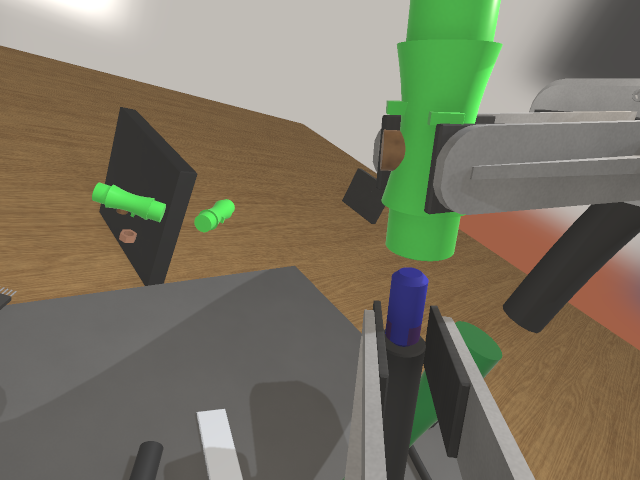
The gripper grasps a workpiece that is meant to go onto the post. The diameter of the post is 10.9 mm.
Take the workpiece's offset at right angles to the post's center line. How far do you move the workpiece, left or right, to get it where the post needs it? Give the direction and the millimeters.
1 mm left
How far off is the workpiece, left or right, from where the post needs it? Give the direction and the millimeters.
1 mm right
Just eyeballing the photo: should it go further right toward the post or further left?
It should go further left.
